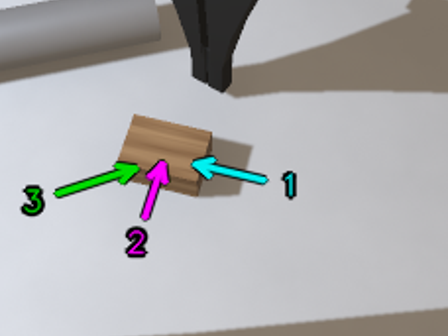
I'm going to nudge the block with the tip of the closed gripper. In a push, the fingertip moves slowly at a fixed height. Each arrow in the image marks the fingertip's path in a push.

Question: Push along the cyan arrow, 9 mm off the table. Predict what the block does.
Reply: It slides along with almost no turn.
